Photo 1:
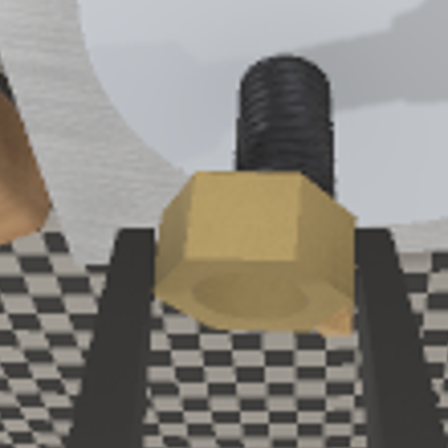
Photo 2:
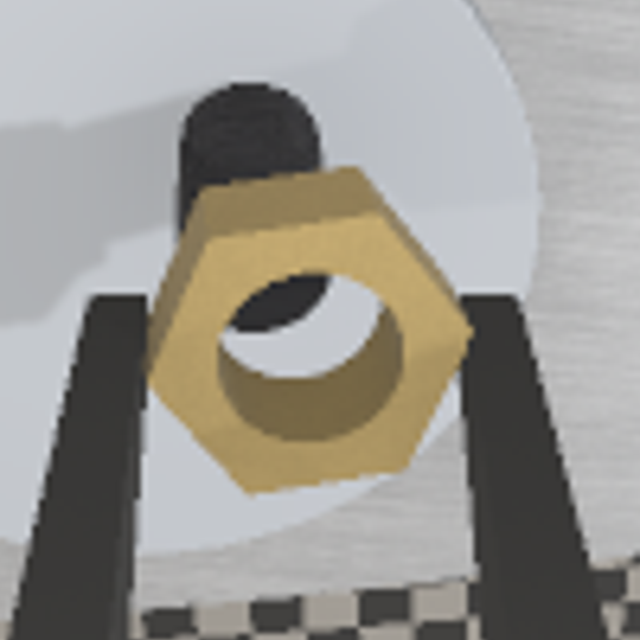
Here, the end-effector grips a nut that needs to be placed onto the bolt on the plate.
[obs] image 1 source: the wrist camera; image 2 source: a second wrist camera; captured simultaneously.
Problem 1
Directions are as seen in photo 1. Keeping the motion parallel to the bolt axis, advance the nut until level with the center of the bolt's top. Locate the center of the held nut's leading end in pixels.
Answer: (258, 197)
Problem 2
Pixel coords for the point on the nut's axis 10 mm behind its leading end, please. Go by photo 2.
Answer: (306, 343)
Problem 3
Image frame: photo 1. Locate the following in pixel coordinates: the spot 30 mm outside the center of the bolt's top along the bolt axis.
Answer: (282, 370)
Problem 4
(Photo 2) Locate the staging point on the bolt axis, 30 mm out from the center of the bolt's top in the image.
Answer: (261, 480)
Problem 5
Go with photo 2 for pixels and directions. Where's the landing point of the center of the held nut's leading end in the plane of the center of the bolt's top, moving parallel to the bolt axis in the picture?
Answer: (294, 279)
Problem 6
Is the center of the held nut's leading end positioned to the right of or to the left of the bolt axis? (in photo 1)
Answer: left
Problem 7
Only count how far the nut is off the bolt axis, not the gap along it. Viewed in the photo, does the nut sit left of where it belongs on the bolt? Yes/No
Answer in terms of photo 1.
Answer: Yes
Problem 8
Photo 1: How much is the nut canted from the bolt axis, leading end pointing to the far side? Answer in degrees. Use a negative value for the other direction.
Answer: -13
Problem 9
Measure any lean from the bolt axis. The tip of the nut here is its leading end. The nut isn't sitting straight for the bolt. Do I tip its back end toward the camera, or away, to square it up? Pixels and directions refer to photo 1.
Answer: Toward
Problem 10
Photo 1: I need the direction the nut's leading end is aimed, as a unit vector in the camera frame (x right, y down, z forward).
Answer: [0.10, -0.84, 0.54]
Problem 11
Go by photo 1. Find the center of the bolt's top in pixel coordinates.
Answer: (284, 201)
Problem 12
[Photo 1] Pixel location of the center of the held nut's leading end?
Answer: (258, 214)
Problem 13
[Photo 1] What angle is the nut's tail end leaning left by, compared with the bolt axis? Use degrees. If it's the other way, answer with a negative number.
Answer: 4
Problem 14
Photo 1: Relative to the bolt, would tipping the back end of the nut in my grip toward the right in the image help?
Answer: Yes
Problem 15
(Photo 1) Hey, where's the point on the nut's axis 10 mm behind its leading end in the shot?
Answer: (252, 275)
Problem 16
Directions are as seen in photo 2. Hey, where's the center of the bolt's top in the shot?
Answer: (254, 273)
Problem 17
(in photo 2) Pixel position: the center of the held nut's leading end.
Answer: (295, 299)
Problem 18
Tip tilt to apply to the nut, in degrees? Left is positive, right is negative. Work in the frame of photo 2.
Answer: -4°
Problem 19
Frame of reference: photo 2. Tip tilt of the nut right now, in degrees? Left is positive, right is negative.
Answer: +4°
